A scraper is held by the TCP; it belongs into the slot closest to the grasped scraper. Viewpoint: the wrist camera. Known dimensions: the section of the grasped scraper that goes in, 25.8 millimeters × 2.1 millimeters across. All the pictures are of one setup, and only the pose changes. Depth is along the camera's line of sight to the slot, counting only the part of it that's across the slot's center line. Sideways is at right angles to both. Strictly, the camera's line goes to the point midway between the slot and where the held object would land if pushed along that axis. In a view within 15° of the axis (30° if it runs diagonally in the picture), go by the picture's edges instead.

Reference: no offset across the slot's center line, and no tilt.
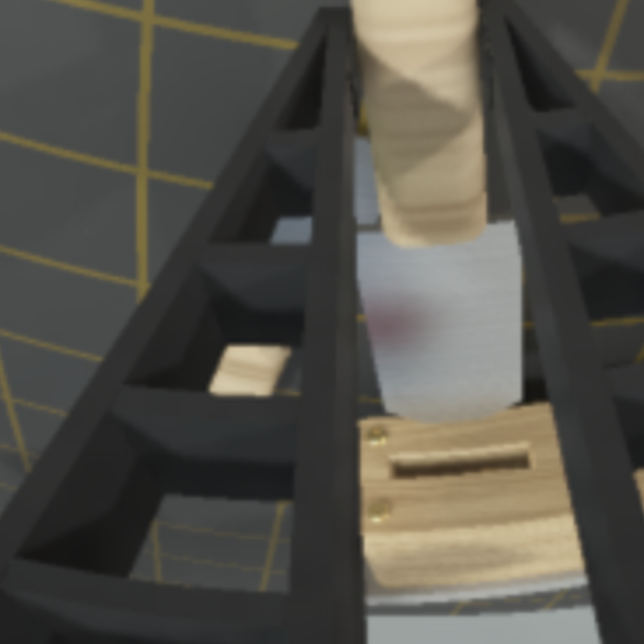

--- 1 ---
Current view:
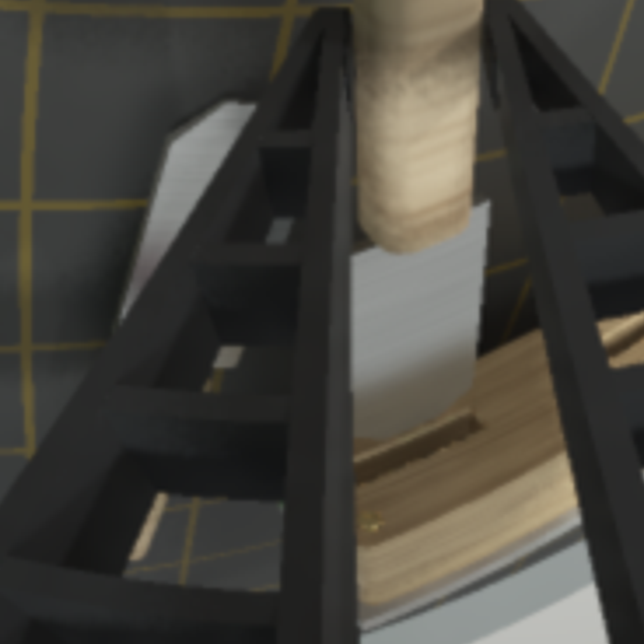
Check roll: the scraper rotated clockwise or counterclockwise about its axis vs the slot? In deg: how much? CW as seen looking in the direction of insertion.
0 degrees

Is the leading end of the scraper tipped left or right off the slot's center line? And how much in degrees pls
0 degrees

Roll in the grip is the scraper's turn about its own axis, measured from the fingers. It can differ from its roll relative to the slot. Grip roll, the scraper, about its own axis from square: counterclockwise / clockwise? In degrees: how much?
counterclockwise, 28 degrees

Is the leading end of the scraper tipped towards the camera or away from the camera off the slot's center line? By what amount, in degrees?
0 degrees
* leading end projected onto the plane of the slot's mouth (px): (411, 443)

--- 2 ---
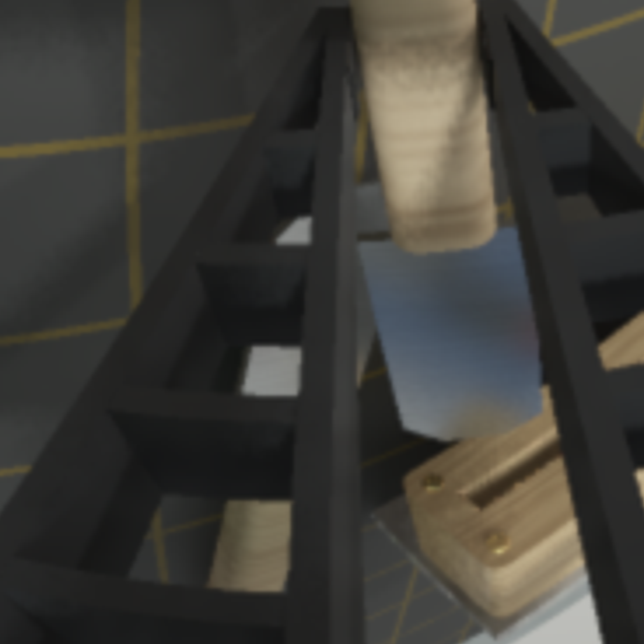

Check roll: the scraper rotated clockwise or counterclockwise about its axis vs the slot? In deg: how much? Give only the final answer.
clockwise, 33 degrees

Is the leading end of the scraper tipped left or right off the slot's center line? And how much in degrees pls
right, 2 degrees

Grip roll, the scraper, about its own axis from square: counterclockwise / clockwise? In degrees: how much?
0 degrees

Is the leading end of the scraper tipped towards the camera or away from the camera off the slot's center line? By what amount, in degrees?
towards, 2 degrees
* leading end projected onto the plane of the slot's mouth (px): (480, 478)

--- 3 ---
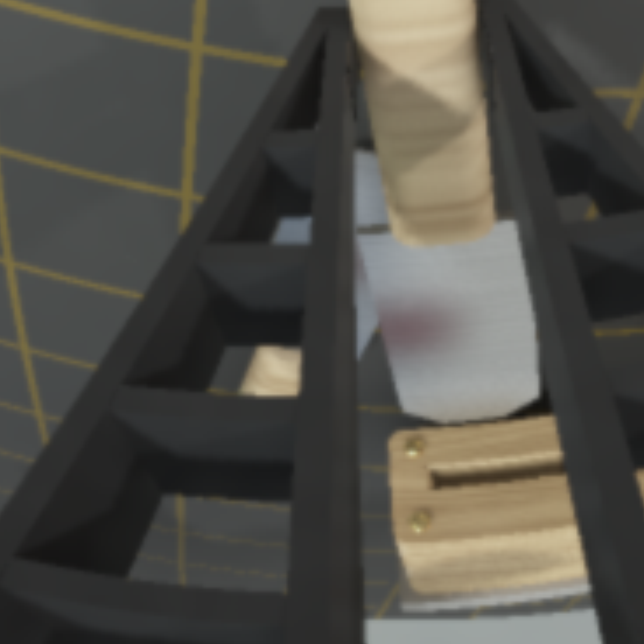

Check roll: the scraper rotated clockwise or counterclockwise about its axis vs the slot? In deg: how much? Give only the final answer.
0 degrees

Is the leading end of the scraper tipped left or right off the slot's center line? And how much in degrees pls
right, 2 degrees

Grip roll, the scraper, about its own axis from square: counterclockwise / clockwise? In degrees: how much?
0 degrees

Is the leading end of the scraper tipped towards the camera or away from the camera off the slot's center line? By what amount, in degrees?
0 degrees
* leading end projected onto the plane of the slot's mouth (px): (477, 470)

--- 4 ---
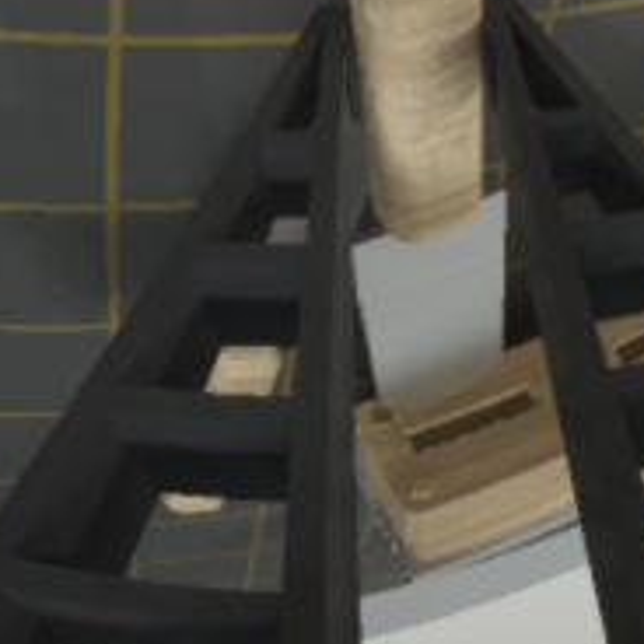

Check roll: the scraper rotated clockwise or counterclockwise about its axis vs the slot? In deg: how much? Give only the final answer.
counterclockwise, 2 degrees

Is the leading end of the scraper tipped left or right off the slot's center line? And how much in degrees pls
0 degrees

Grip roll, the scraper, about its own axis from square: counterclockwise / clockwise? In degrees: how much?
counterclockwise, 22 degrees

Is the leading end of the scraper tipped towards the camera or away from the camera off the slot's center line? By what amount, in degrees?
0 degrees
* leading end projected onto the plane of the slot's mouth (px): (443, 429)

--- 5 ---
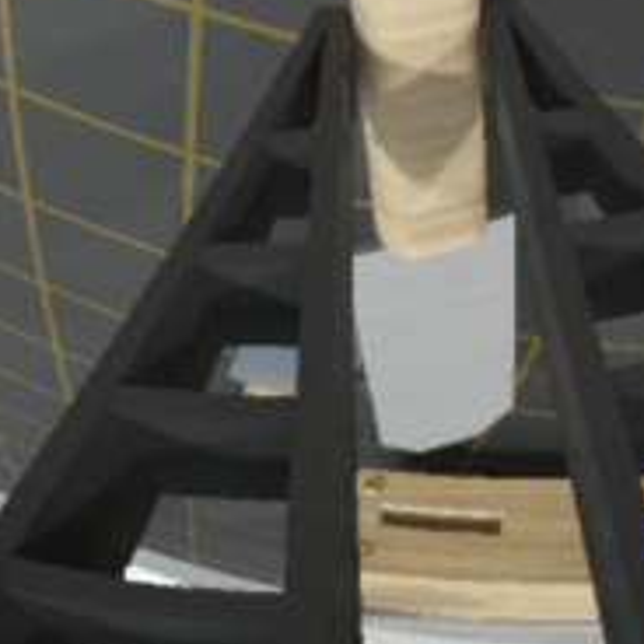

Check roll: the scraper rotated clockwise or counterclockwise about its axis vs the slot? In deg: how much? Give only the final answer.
counterclockwise, 27 degrees

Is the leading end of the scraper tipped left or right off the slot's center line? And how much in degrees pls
left, 1 degree

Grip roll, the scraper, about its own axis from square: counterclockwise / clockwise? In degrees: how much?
counterclockwise, 16 degrees

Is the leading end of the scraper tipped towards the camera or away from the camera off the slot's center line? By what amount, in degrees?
towards, 5 degrees
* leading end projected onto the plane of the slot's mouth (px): (461, 531)

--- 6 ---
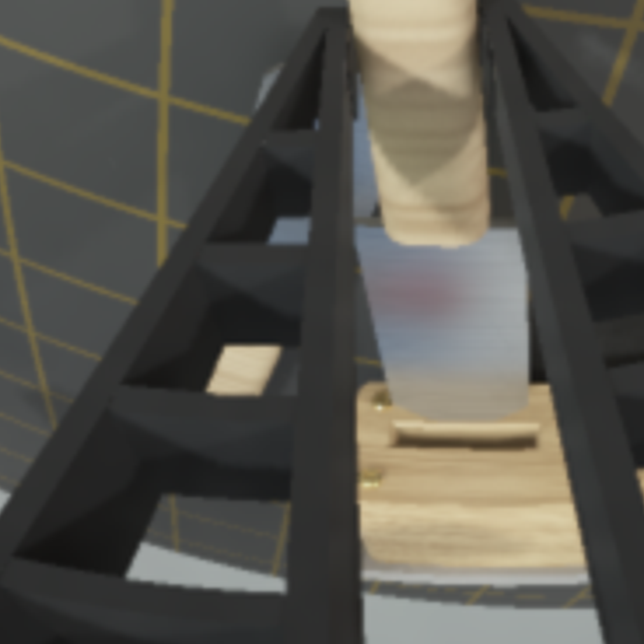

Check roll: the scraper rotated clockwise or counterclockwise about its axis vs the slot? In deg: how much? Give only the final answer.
0 degrees

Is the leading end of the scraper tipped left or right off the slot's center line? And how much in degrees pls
0 degrees

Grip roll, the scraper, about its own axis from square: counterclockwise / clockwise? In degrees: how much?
clockwise, 9 degrees

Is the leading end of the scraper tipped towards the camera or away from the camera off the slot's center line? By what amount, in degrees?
0 degrees
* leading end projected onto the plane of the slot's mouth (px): (465, 437)

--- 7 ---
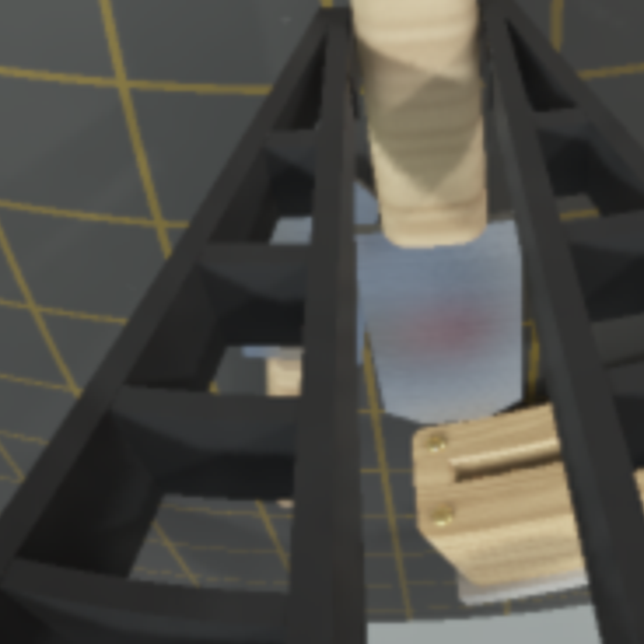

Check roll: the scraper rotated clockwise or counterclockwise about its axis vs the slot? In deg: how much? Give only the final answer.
counterclockwise, 1 degree

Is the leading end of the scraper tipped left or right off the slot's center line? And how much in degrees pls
left, 11 degrees

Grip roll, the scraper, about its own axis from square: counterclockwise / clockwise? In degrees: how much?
counterclockwise, 1 degree

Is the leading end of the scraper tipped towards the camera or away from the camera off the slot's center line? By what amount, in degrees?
away, 5 degrees
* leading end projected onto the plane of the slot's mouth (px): (491, 473)
